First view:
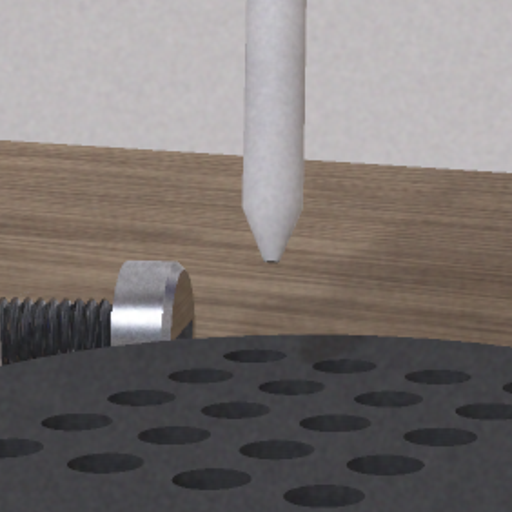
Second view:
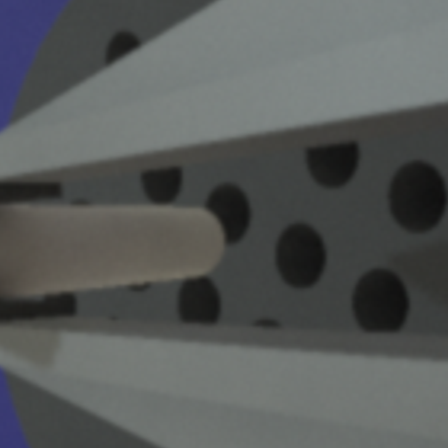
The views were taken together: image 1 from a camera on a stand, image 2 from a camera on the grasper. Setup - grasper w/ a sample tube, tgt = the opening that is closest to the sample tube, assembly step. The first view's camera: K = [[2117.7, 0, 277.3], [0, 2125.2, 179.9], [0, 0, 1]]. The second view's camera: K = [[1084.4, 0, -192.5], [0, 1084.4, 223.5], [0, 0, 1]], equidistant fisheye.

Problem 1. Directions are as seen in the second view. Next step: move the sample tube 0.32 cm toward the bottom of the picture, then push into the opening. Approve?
No. Tilt the sample tube's tail end 18 deg further from the camera, pivoting on its tip. Then make that move, and push it straight in.

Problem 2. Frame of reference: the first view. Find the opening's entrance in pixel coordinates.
(292, 387)

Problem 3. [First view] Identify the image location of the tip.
(271, 261)

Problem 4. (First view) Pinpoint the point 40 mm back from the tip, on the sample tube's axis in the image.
(276, 25)

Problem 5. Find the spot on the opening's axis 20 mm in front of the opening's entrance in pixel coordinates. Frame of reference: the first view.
(291, 268)

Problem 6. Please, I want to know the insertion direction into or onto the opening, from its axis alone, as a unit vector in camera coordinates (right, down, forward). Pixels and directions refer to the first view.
[0.01, 0.99, 0.13]

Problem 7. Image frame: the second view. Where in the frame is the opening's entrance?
(300, 255)

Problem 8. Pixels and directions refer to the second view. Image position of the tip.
(217, 240)

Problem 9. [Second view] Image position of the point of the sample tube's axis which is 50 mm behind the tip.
(47, 249)

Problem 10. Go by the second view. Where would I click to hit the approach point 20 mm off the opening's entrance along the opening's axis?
(223, 260)

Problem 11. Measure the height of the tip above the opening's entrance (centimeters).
2.11 cm

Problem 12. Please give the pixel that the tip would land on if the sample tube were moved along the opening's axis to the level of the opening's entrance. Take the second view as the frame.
(297, 236)

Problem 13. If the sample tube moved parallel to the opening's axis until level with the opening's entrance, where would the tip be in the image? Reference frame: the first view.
(273, 387)

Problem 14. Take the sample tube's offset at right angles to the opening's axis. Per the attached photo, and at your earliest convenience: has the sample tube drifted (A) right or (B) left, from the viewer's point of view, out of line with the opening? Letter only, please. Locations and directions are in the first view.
B

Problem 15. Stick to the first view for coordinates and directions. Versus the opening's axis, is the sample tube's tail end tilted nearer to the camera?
No

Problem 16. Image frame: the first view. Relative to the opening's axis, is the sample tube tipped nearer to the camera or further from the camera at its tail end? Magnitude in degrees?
Further, 18 deg

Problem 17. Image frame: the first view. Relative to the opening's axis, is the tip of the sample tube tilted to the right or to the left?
Left

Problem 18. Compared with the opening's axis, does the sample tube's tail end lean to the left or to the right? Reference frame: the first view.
Right
